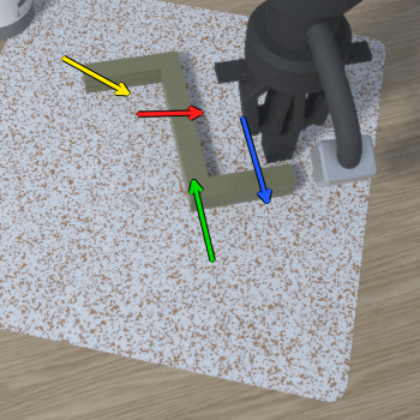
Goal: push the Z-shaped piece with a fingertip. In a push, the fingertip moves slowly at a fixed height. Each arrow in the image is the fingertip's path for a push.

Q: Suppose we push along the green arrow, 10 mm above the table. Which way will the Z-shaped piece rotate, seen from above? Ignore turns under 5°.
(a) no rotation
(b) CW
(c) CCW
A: a
